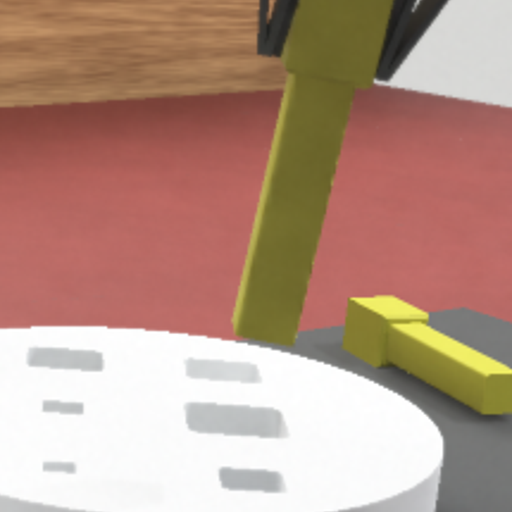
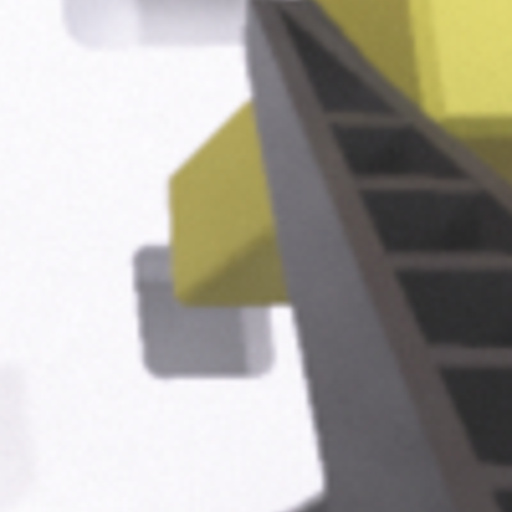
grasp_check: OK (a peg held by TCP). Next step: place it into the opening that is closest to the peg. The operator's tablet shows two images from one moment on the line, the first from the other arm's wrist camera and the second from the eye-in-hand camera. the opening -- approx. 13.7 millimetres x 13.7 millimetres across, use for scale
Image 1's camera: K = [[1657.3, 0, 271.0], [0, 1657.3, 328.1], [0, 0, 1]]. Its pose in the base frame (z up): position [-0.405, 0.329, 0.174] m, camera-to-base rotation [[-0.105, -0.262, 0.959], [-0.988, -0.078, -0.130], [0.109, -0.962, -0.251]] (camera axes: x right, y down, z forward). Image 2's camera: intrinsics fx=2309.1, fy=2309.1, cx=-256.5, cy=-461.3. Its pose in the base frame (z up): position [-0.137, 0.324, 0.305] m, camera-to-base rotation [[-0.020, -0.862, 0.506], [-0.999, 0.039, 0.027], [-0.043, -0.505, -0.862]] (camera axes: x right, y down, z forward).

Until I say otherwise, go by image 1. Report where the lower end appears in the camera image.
(262, 332)
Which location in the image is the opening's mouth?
(252, 479)
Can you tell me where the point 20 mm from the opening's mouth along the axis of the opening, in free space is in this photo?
(262, 386)
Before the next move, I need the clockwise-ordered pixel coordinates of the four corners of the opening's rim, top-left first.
(216, 466), (281, 470), (288, 494), (221, 489)
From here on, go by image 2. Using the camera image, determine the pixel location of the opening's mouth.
(203, 309)
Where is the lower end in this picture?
(234, 238)
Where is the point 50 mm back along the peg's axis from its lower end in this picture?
(411, 102)
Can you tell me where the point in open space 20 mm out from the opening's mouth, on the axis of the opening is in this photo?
(230, 263)
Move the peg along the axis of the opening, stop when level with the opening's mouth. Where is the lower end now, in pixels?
(191, 313)
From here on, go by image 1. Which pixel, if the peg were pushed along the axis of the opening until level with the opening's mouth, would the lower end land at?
(246, 480)
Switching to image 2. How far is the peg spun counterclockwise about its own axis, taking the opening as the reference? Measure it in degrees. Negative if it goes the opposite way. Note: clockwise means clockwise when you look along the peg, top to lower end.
-1.4
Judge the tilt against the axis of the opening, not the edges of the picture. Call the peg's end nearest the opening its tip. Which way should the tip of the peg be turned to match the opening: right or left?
Right
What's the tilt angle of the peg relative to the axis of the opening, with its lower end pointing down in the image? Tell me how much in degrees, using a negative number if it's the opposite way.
-2.7
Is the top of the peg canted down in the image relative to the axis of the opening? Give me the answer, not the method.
Yes
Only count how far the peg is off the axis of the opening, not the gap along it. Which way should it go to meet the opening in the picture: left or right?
Right
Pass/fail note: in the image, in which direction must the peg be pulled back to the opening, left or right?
Right
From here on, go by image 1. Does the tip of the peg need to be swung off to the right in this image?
Yes.
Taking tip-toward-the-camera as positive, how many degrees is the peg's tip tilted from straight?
-2.0 degrees
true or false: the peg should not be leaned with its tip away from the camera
true
